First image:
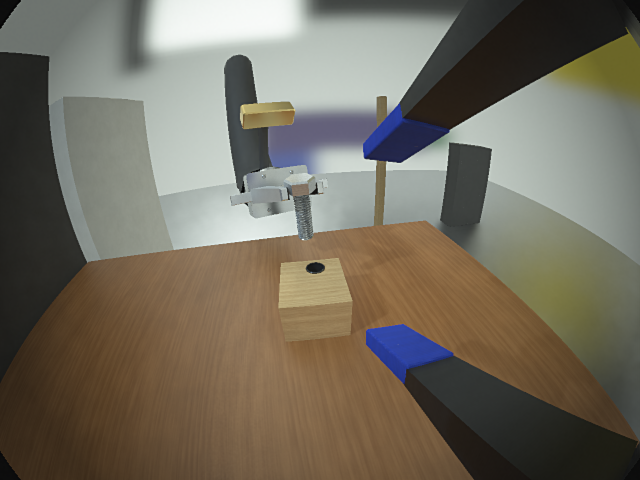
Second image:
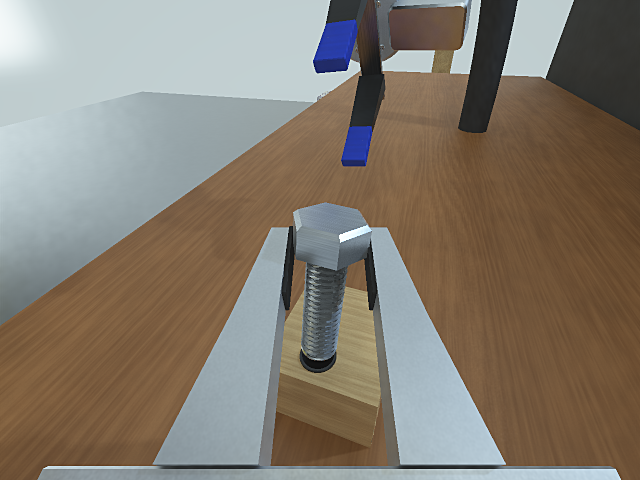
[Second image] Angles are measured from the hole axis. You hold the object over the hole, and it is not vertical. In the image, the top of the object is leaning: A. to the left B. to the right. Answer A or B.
B

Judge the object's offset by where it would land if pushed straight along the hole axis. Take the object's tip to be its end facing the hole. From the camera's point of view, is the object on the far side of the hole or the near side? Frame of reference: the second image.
The near side

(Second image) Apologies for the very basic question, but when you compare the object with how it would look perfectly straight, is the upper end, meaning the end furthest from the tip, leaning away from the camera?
Yes
